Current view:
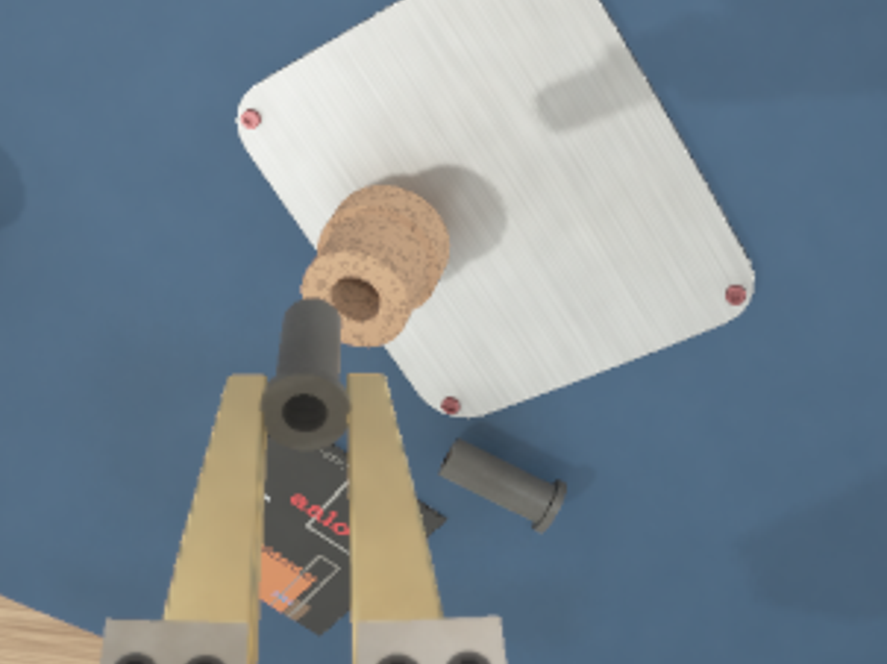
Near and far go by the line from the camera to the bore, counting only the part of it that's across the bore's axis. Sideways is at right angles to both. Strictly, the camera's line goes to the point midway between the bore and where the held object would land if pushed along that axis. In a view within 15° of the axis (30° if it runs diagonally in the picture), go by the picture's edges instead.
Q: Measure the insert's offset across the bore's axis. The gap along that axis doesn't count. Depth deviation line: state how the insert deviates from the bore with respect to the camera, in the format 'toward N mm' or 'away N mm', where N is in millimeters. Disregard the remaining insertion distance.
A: toward 13.7 mm

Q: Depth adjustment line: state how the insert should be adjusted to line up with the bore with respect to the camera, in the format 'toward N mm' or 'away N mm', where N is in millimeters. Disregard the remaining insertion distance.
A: away 13.7 mm

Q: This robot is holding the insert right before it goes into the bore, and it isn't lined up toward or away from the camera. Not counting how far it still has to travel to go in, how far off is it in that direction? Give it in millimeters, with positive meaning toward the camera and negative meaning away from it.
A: +13.7 mm

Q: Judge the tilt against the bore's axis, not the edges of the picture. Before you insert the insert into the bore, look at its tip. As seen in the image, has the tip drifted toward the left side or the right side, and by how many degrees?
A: The left side, 12.6 degrees

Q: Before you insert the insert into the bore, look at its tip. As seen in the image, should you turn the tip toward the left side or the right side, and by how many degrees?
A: The right side, 12.6 degrees

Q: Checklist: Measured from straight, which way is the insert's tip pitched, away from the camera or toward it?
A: The tip is pitched 14.3° away from the camera.
